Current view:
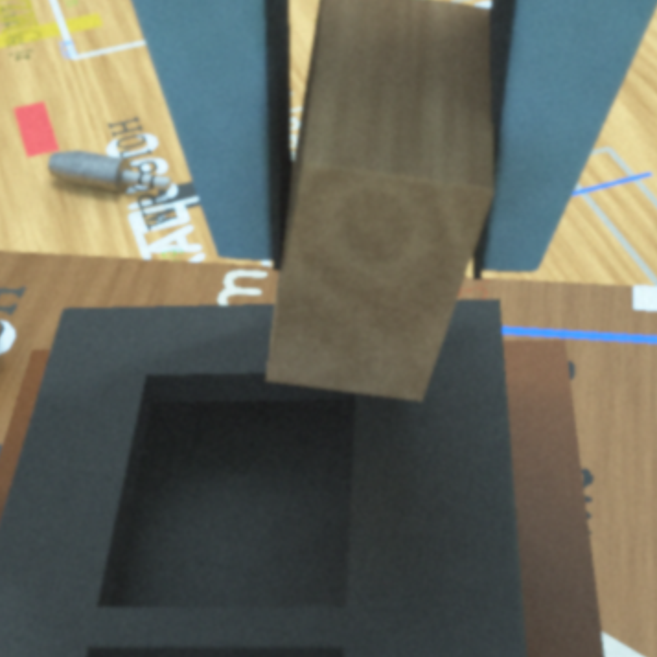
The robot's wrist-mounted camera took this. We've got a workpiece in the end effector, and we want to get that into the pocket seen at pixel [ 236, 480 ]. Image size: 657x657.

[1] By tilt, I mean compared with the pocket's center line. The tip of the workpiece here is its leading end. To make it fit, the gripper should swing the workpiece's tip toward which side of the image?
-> Right

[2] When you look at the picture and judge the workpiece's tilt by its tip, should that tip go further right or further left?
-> The tip should go further right.

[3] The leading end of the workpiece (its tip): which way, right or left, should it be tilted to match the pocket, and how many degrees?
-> Right, 11°

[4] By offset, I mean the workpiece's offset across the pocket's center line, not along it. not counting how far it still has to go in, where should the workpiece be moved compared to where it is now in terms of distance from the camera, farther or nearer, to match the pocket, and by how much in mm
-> nearer, 15.7 mm

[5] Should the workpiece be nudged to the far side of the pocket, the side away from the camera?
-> No

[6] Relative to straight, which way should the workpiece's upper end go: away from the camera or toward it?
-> Its upper end should go away from the camera.

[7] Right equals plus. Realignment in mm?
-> -13.1 mm
